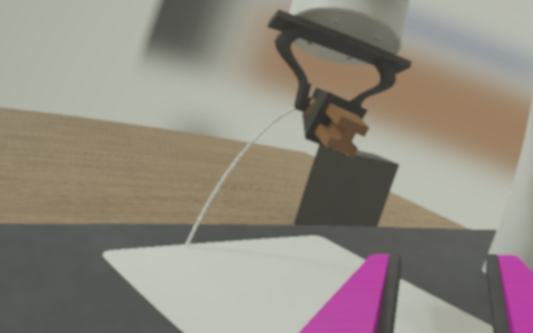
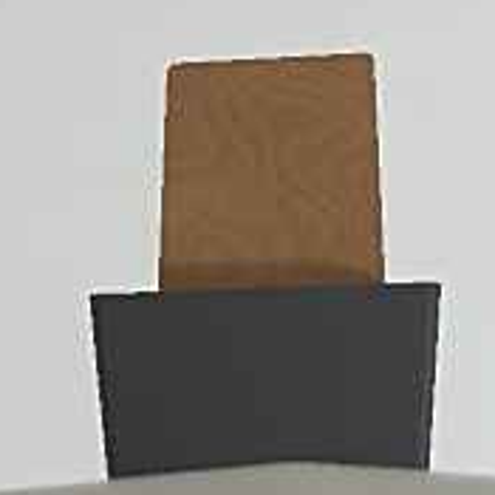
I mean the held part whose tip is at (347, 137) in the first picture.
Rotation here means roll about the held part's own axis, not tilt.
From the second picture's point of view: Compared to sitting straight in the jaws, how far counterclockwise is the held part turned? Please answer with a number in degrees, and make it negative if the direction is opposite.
6
